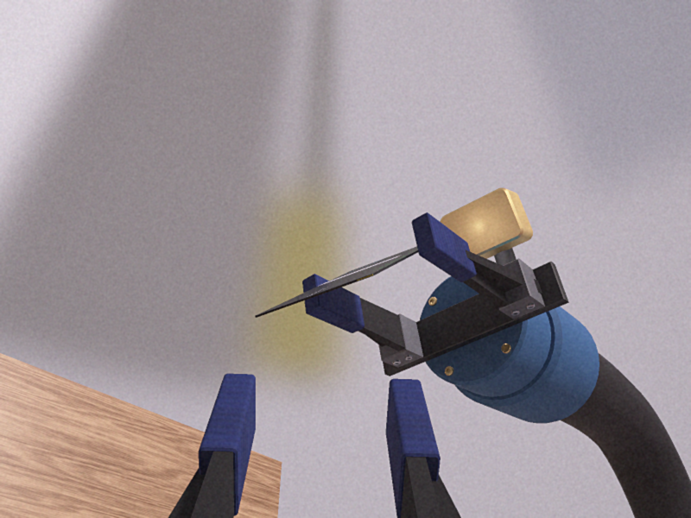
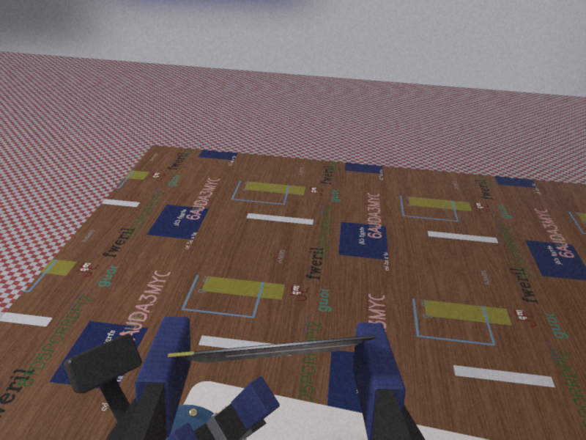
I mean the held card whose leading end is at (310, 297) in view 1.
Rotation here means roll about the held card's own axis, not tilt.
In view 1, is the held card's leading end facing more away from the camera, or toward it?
Toward
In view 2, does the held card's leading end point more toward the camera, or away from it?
Away
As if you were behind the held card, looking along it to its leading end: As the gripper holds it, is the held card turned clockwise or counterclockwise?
Counterclockwise
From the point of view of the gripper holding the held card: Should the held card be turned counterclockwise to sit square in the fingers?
No
